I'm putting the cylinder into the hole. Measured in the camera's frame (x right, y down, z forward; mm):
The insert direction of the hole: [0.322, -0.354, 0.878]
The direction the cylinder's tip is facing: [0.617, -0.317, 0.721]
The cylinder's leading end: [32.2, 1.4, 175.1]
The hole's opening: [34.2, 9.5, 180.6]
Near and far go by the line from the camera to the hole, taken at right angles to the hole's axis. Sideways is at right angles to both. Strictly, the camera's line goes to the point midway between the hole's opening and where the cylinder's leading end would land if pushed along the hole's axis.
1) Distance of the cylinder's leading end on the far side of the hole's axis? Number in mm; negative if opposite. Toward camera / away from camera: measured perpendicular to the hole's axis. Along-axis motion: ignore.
-9

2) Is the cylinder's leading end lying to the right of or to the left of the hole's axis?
Left

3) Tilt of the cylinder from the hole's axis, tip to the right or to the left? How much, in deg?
Right, 18°

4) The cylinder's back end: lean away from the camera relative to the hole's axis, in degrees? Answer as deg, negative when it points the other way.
7
